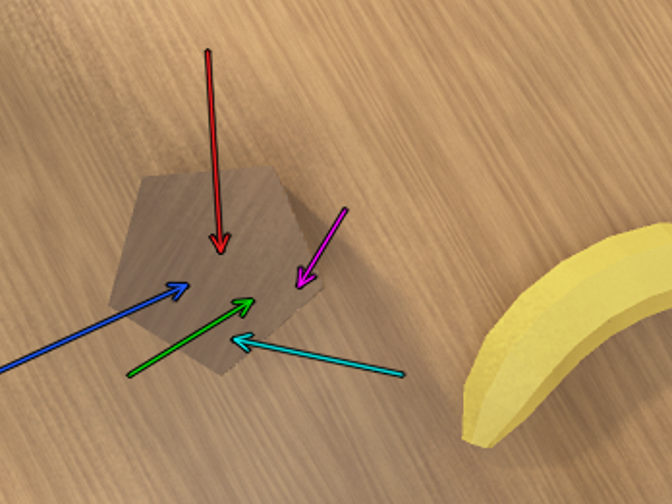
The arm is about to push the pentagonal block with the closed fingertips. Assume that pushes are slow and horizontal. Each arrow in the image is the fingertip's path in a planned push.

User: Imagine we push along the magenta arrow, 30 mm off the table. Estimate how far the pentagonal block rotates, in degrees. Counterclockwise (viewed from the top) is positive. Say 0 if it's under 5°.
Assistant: -17
